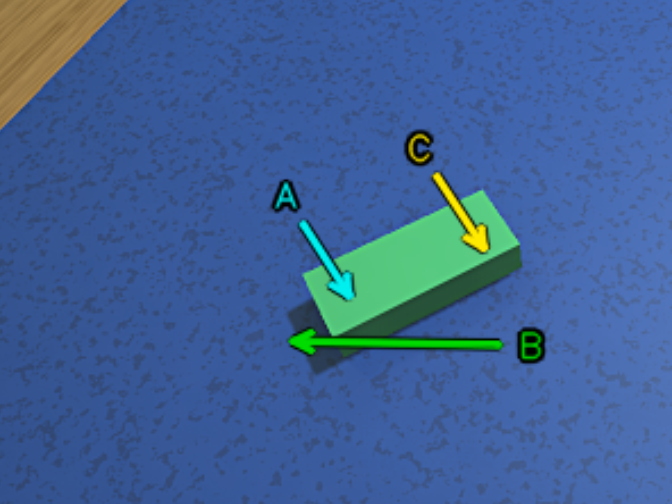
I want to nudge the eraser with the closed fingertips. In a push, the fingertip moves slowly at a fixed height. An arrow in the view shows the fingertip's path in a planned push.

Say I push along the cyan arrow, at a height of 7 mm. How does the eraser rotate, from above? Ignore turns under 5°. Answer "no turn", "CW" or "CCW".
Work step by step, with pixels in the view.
The push goes from (303, 224) to (349, 295).
In the view, it goes mostly down.
The center of mass is at (415, 270).
The push's line passes left of the center of mass.
Pushing down, left of the center of mass, turns it counterclockwise.
Answer: CCW
